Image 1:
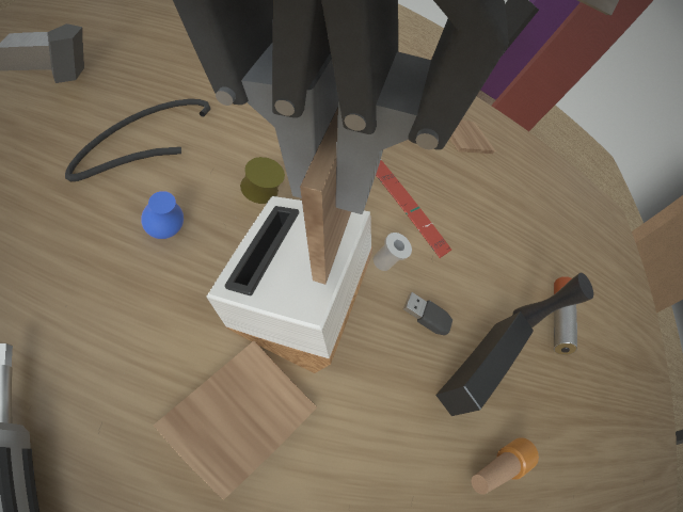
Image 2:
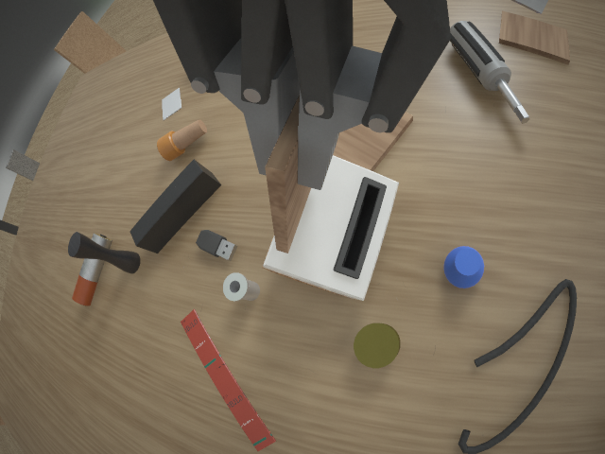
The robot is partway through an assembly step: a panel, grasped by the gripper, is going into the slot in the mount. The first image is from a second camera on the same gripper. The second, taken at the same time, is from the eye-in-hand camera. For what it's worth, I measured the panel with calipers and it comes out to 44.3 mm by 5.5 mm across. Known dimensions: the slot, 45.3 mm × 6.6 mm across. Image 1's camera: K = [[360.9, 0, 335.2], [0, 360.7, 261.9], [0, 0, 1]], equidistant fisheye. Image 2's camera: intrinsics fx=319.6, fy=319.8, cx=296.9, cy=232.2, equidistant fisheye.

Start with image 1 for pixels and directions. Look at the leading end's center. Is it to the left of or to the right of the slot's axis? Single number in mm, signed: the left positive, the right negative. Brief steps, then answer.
Leading end at (336, 235), slot at (263, 244)
Gap along the axis ≈ 8.7 mm
Pushed straight in, it lands at (338, 249)
Its miss has a component of 71.6 px to the right
Scale that way ≈ 2.25 px/mm
Offset = 71.6 / 2.25 = 31.8 mm
Final answer: -31.8
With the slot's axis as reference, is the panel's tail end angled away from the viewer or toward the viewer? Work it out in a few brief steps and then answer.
Leading end at (336, 235)
20 mm back along its center line: (337, 209)
If it were straight, that would be at (331, 198)
The difference has a component of 10.4 px toward the viewer
At about 1.78 px/mm, that's 10.4 / 1.78 = 5.8 mm
Its tail end leans asin(5.8 / 20) = 17° that way, so its leading end points away from the viewer
Final answer: toward
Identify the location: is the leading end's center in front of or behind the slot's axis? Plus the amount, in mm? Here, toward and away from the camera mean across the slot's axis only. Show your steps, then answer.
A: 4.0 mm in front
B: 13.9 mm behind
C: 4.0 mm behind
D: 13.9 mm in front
Image 1: leading end at (336, 235), slot at (263, 244)
Image 2: leading end at (297, 209), slot at (362, 226)
Let g be the gap along the axis, d the offset away from image 1's camera, and s the offset to the right in image 1
s ≈ 31.8 mm
In image 1 it looks -6.4 mm out along the axis: 0.71 g + 0.7 d - 0.09 s = -6.4
In image 2 it looks -20.3 mm across the axis (down is positive): 0.98 d - 0.21 s = -20.3
Solving: g = 8.7 mm, d = -13.9 mm
Final answer: D
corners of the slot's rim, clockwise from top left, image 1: (278, 210), (289, 212), (246, 284), (234, 281)
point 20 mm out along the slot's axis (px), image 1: (252, 212)
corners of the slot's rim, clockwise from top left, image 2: (368, 184), (379, 188), (354, 270), (342, 266)
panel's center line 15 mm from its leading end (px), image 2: (297, 193)
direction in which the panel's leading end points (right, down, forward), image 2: [-0.01, 0.40, 0.92]
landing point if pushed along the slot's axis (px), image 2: (295, 213)
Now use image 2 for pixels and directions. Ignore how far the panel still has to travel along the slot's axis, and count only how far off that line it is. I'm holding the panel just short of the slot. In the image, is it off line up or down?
up
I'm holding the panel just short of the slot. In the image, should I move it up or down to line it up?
down
